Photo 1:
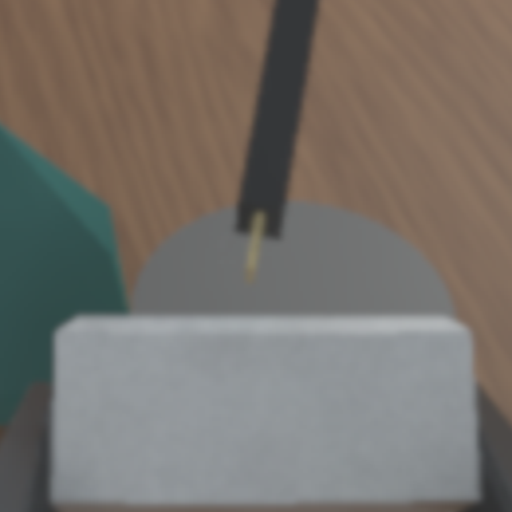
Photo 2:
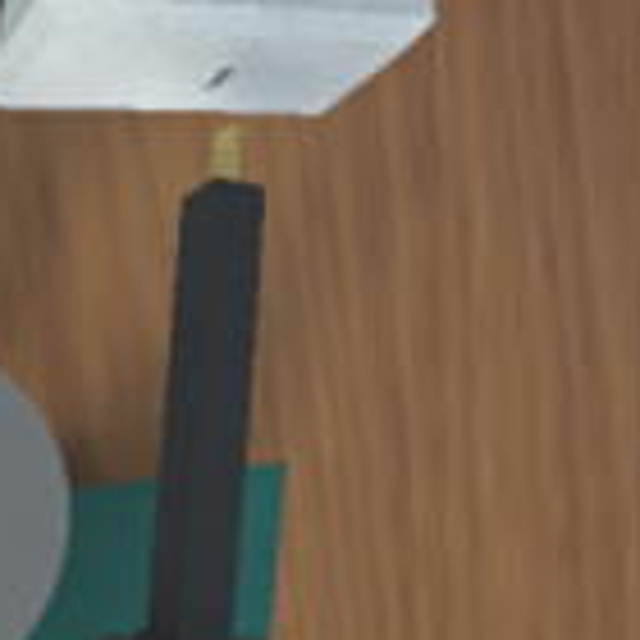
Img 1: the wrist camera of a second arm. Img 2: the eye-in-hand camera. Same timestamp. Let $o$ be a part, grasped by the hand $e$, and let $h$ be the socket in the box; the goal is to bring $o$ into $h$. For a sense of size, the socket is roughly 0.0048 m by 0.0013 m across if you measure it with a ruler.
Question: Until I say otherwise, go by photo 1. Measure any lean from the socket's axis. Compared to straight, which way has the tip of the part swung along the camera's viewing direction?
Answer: Toward the camera
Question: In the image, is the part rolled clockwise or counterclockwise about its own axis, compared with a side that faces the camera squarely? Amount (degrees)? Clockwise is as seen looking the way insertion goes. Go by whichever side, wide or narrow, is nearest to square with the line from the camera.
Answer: Hard to tell from this view: probably between 12.0° clockwise and 27.0° counterclockwise. I'd look again from closer, or from another side.
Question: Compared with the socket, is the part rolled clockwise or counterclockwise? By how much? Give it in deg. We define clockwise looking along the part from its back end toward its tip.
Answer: Unclear from this view: probably between 28.0° clockwise and 11.0° counterclockwise. I'd look again from closer, or from another side.
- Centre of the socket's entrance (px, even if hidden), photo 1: (236, 344)
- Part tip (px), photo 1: (249, 275)
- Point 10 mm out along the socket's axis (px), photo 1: (235, 240)
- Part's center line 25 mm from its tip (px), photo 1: (291, 39)
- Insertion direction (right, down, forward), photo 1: [0.00, 0.93, -0.37]
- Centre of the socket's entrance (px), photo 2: (219, 78)
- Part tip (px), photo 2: (227, 130)
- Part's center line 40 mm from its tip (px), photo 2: (189, 618)
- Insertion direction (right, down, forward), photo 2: [-0.10, -0.98, 0.17]
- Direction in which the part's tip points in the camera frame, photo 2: [0.09, -0.98, 0.18]
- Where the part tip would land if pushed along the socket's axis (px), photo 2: (219, 66)
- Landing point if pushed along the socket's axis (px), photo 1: (250, 337)
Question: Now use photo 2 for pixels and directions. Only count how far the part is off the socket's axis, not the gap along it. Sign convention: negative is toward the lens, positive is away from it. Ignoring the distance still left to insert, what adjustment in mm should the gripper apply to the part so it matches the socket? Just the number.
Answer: 2.9
